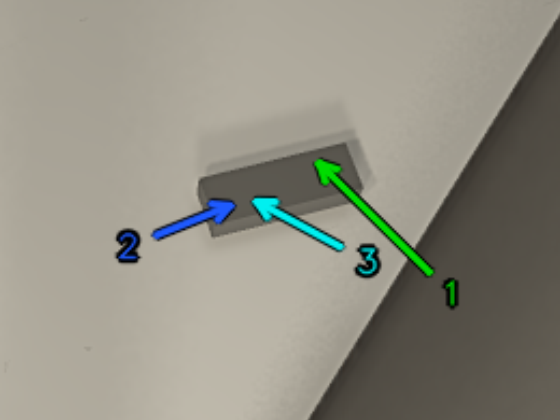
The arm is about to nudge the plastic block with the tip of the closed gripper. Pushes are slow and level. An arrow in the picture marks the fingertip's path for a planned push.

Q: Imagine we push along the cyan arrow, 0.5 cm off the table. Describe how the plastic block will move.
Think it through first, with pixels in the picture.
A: The push goes from [340, 246] to [256, 201].
In the picture, it goes mostly left.
The center of mass is at [278, 190].
The push's line passes below the center of mass.
Pushing left, below the center of mass, turns it clockwise.
Answer: It slides, and turns clockwise by about 20° (seen from above).
